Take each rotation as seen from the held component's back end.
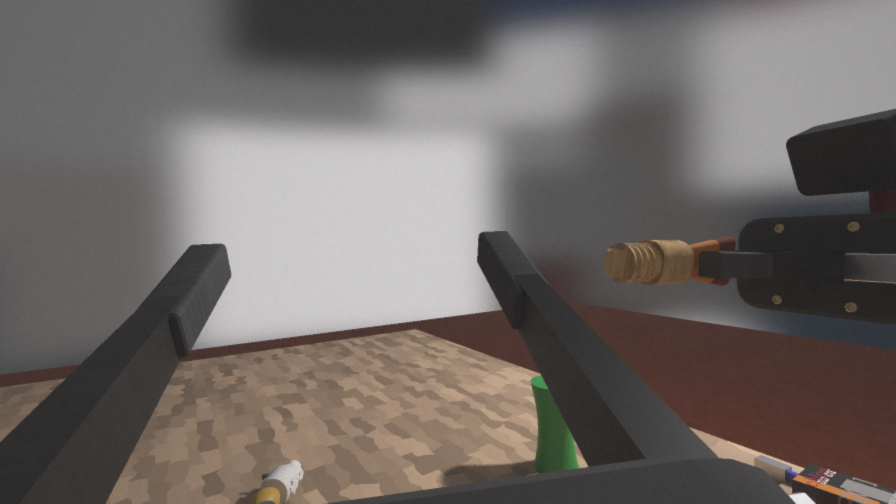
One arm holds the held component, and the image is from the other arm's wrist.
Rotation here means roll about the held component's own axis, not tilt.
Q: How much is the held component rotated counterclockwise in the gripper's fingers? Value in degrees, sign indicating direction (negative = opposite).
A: 9
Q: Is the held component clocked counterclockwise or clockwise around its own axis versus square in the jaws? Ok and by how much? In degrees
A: 9° counterclockwise
